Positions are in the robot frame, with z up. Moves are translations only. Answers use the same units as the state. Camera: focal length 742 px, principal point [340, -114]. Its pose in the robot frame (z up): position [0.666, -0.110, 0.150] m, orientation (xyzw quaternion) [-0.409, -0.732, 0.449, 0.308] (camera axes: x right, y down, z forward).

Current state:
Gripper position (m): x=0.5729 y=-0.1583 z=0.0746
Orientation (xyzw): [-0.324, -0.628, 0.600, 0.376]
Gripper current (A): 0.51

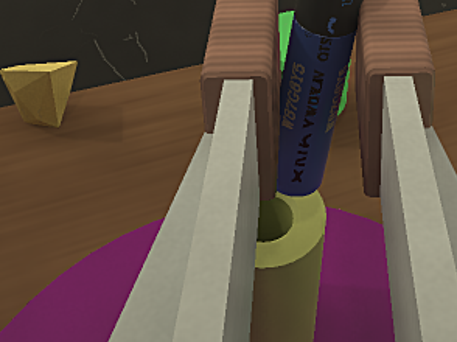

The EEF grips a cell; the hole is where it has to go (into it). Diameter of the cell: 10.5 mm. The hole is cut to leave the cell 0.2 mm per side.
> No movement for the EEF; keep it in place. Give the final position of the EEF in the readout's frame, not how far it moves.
x=0.5729 y=-0.1583 z=0.0746
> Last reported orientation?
[-0.324, -0.628, 0.600, 0.376]
